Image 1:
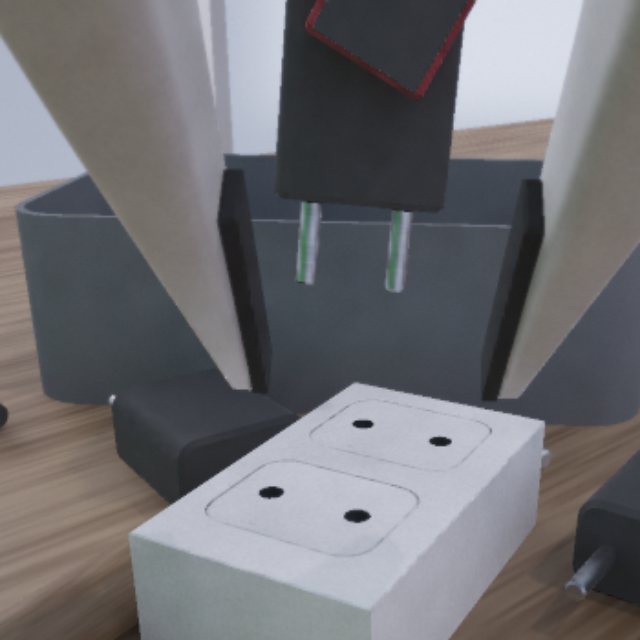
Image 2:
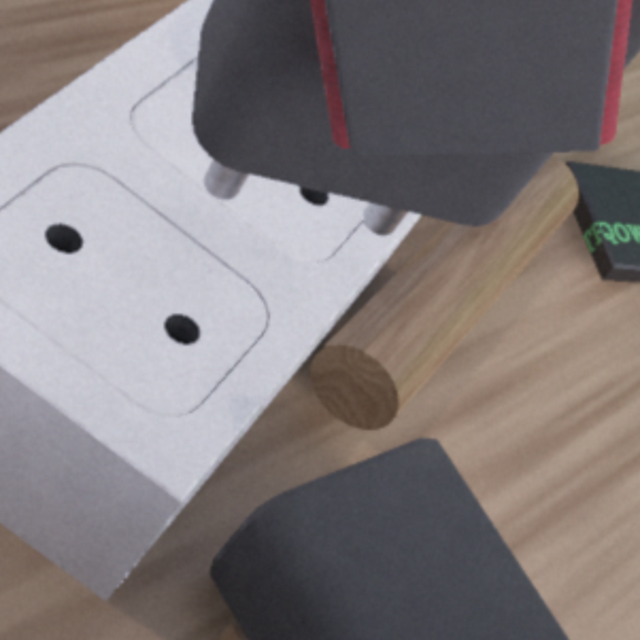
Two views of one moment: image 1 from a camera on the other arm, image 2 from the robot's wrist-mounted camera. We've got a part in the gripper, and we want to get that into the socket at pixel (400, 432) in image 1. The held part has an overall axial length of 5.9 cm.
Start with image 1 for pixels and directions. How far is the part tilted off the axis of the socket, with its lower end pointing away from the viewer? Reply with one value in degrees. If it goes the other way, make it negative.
-10
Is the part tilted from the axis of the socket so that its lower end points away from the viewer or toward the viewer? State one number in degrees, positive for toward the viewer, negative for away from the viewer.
10
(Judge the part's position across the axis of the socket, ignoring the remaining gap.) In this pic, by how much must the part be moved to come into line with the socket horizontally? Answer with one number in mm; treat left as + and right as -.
-11.2 mm
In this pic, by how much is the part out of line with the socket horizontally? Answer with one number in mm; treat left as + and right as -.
+11.2 mm
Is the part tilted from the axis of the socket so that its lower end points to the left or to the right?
Left
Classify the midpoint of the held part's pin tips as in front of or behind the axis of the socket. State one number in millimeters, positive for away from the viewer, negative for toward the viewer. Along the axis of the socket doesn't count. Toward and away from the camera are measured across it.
7.0
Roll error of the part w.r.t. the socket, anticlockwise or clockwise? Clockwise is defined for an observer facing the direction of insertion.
Anticlockwise
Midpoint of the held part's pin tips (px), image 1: [350, 287]
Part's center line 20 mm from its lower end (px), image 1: [358, 190]
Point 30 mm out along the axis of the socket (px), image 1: [403, 300]
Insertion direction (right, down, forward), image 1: [0.00, 0.91, 0.42]
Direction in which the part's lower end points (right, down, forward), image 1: [-0.09, 0.96, 0.27]
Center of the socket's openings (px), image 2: [123, 284]
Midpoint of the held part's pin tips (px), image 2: [301, 204]
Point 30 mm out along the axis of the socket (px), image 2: [212, 134]
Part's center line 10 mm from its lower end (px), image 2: [330, 158]
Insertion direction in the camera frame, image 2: [-0.52, 0.58, 0.62]
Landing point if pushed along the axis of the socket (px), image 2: [201, 350]
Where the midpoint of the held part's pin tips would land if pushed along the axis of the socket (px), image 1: [350, 419]
